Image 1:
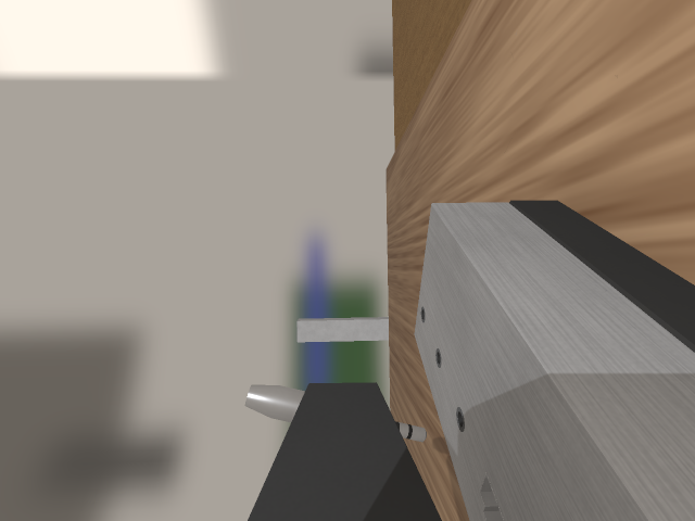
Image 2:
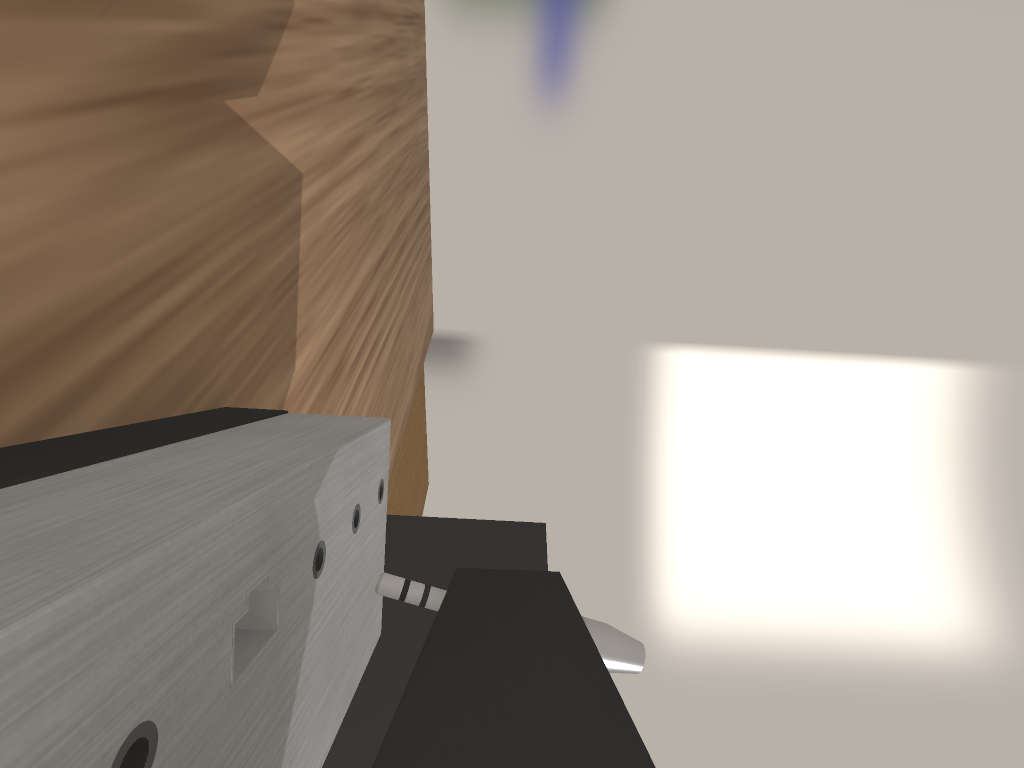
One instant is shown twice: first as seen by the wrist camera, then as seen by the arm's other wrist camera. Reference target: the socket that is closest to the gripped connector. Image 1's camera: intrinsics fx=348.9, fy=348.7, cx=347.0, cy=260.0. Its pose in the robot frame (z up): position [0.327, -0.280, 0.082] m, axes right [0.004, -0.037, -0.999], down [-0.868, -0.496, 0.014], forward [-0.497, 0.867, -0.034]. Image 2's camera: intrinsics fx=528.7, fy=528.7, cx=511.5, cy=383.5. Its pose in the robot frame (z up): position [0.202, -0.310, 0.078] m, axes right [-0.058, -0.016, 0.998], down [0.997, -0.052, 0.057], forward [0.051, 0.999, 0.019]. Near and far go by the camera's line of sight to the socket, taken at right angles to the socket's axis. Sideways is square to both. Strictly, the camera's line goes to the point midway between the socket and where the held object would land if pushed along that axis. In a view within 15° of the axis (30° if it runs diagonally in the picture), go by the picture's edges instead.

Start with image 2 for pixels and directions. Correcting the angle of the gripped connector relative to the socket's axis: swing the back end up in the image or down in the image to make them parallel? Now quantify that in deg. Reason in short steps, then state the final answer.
Leading end at [377, 582]
30 mm back along its center line: [545, 630]
If it were straight, that would be at [557, 591]
The difference has a component of 41.9 px down in the image
At about 6.38 px/mm, that's 41.9 / 6.38 = 6.6 mm
Its back end leans asin(6.6 / 30) = 13° that way, so its leading end points up in the image
=> 13 degrees up
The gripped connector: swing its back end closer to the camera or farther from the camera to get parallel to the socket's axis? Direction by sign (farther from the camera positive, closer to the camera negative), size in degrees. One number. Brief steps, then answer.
If it were straight, the gripped connector would be seen about 79° from end-on
It's seen about 90° from end-on
Its back end leans 90 - 79 = 11° farther from the camera, so its leading end points closer to the camera
=> -11
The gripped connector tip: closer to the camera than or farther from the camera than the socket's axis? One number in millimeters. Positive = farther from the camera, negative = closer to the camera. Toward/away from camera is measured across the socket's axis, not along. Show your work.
Image 2: leading end at [377, 582], socket at [319, 559]
Image 1: leading end at [424, 435], socket at [460, 419]
Let g be the gap along the axis, d the offset away from image 2's camera, and s the offset downward in image 2
s ≈ 3.2 mm
In image 2 it looks 9.7 mm out along the axis: 0.96 g + 0.29 d = 9.7
In image 1 it looks 3.6 mm across the axis (down is positive): -0.98 d - 0.21 s = 3.6
Solving: g = 11.4 mm, d = -4.4 mm
=> -4.4
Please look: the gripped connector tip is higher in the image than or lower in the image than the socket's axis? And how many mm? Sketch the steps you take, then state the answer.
Leading end at [377, 582], socket at [319, 559]
Gap along the axis ≈ 11.5 mm
Pushed straight in, it lands at [308, 578]
Its miss has a component of 20.0 px down in the image
Scale that way ≈ 6.27 px/mm
Offset = 20.0 / 6.27 = 3.2 mm
=> 3.2 mm lower
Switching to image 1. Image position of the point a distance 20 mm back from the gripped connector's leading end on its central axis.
[352, 419]
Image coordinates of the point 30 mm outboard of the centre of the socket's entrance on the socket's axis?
[354, 422]
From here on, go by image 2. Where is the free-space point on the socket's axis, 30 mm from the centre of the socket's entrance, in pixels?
[489, 568]
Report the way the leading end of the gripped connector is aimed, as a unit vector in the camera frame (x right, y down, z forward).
[-0.94, -0.32, -0.11]
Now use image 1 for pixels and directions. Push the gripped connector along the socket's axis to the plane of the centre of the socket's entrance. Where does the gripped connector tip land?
[467, 434]
